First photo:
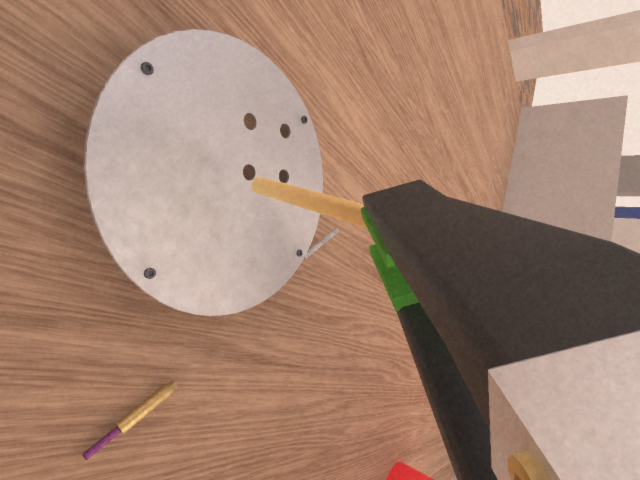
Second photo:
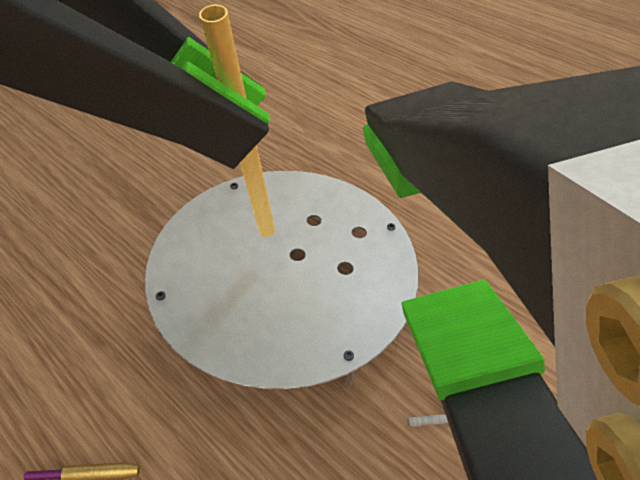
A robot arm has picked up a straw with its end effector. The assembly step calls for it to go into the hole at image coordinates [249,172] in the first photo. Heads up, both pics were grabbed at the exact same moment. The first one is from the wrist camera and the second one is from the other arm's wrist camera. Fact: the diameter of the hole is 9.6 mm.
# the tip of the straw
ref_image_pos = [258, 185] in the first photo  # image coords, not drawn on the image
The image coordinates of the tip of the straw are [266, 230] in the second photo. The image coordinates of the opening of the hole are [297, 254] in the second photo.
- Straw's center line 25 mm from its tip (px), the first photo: [292, 195]
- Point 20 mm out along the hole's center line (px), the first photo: [272, 171]
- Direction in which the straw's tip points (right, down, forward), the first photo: [-0.76, -0.28, 0.59]
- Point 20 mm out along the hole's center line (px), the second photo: [297, 232]
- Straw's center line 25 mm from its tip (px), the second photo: [260, 203]
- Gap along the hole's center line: 25 mm
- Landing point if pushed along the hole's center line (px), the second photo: [269, 258]
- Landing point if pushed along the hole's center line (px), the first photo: [228, 185]
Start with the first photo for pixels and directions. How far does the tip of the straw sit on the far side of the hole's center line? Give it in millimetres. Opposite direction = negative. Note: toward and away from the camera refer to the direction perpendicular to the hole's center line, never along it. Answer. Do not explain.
-15
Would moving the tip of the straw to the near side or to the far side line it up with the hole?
Far side
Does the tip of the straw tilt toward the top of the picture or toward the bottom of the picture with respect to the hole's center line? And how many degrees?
Up, 11°
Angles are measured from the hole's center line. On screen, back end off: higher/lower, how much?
Lower, 11°
